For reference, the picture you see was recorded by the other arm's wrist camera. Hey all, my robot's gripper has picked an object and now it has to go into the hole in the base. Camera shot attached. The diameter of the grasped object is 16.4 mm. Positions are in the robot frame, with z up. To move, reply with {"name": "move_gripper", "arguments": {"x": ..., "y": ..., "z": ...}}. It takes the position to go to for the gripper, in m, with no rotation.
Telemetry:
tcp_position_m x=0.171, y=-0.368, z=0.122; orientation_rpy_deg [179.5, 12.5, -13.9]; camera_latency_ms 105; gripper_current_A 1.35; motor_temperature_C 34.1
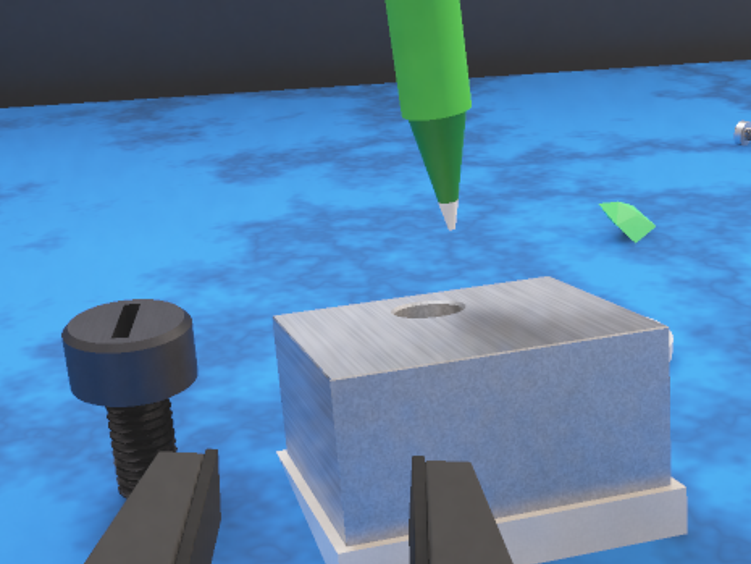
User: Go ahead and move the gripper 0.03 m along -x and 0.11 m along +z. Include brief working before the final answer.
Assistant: Now at x=0.171, y=-0.368, z=0.122
Move by x=-0.030, y=0.000, z=0.110
x: 0.171 - 0.030 = 0.141
y: -0.368 + 0.000 = -0.368
z: 0.122 + 0.110 = 0.232
Final answer: {"name": "move_gripper", "arguments": {"x": 0.141, "y": -0.368, "z": 0.232}}

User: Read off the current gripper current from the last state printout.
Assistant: 1.35 A
